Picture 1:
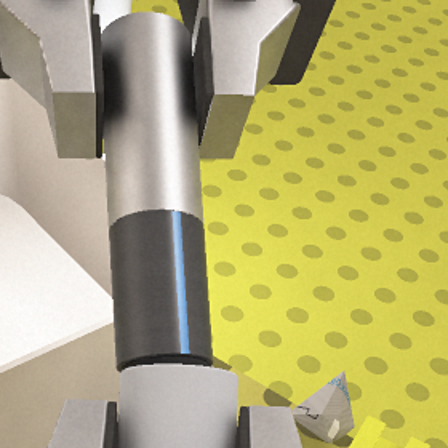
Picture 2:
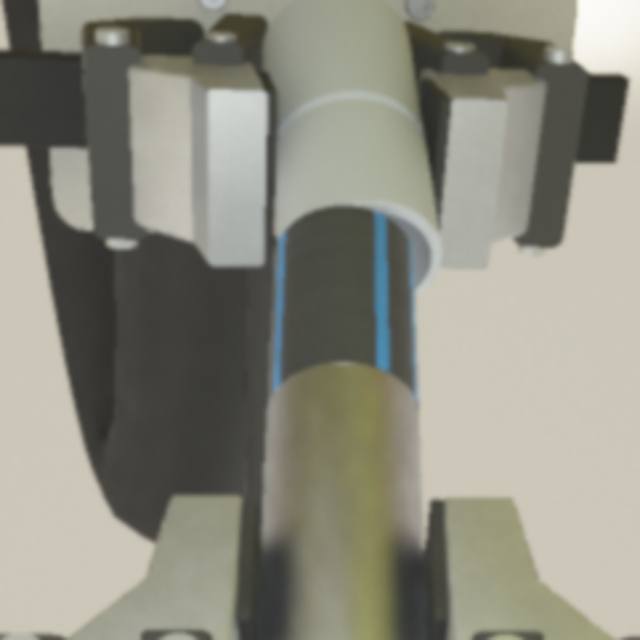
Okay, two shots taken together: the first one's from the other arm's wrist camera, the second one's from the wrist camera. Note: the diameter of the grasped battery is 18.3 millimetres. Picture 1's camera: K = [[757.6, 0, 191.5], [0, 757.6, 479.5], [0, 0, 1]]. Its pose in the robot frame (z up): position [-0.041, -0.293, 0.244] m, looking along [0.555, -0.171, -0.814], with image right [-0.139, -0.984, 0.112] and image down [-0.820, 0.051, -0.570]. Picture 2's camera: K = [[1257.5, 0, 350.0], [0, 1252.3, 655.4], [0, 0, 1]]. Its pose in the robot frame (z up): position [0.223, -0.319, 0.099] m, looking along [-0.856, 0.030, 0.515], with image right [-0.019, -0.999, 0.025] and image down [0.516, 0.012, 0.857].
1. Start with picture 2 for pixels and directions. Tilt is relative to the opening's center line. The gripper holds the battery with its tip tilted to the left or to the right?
The tip is tilted to the right.
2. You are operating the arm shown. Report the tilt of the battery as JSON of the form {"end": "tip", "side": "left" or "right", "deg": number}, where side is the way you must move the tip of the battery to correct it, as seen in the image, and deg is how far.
{"end": "tip", "side": "left", "deg": 5}
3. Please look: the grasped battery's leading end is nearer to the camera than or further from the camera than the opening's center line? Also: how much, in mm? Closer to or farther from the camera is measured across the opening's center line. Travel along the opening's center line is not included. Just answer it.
nearer, 3.1 mm
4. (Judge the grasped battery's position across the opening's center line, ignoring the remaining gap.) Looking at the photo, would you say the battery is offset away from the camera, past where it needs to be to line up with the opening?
No
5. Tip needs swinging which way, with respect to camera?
Toward the camera.
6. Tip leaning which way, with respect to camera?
Away from the camera.
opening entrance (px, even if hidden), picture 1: (179, 374)
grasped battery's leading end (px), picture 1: (165, 368)
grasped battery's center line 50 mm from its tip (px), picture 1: (149, 115)
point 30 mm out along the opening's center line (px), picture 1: (184, 214)
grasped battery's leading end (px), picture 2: (343, 259)
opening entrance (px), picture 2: (361, 264)
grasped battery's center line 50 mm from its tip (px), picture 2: (342, 576)
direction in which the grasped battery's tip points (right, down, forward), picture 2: [0.00, -0.87, 0.50]
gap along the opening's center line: 1.6 mm
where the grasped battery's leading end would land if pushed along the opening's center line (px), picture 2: (342, 250)
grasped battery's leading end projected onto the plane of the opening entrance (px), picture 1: (164, 376)
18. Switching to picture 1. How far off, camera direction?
2.6 mm too far from the camera.
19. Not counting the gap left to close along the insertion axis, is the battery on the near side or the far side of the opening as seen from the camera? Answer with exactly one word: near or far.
far
